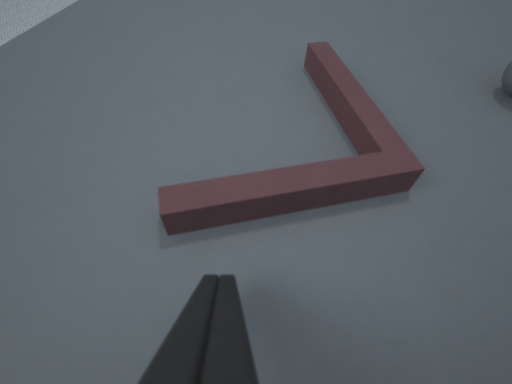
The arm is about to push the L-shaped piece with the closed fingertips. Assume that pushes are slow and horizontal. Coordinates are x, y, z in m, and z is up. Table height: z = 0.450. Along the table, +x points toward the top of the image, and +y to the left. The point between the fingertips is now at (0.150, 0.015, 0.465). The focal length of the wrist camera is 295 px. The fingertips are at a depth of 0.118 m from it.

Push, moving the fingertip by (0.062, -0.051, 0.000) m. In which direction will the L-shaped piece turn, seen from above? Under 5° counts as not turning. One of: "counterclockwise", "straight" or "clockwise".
straight

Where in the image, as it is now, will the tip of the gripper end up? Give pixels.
(325, 174)

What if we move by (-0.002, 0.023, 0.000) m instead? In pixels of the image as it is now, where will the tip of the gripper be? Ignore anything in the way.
(160, 294)

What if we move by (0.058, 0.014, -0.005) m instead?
(201, 184)
